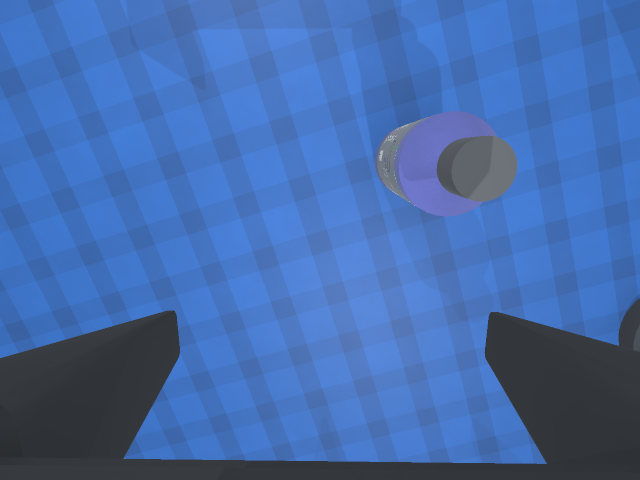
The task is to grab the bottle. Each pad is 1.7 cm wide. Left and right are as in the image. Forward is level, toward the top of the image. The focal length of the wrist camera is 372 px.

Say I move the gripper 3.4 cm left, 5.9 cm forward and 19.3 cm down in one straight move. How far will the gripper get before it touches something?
About 9.9 cm

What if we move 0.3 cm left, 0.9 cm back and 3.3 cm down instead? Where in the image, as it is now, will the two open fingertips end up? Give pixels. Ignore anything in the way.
(204, 315) and (444, 316)

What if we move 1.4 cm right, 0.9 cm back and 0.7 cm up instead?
(216, 369) and (536, 371)

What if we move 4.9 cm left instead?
(35, 331) and (339, 333)

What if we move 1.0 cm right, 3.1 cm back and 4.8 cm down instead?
(243, 345) and (458, 346)

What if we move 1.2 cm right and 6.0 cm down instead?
(249, 275) and (460, 275)

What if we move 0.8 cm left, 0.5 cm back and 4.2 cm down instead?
(197, 298) and (427, 299)

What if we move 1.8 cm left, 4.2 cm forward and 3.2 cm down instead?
(155, 197) and (416, 196)

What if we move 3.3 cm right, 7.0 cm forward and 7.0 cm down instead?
(291, 128) and (510, 127)
